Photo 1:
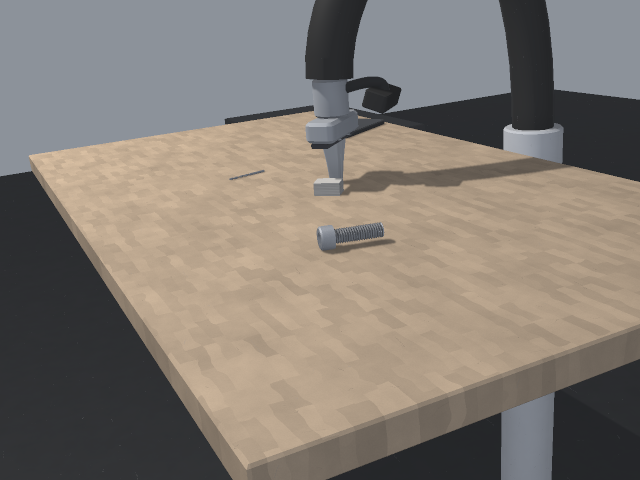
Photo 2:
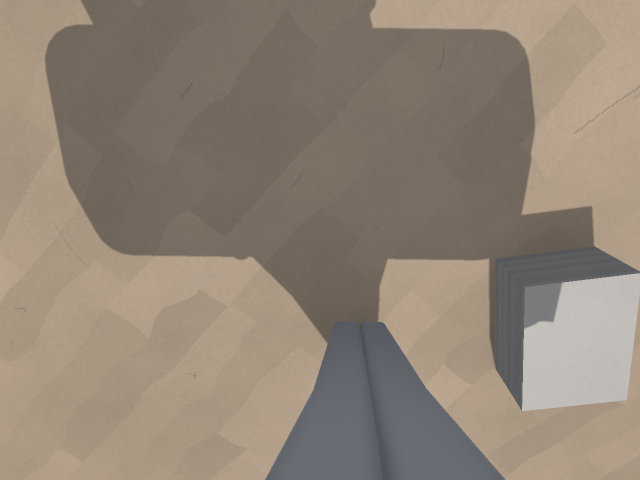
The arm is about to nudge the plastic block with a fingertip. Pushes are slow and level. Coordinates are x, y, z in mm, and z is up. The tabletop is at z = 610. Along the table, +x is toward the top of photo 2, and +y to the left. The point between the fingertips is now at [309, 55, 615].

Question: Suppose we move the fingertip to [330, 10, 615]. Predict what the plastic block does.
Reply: It slides, and turns clockwise by about 45° (seen from above).
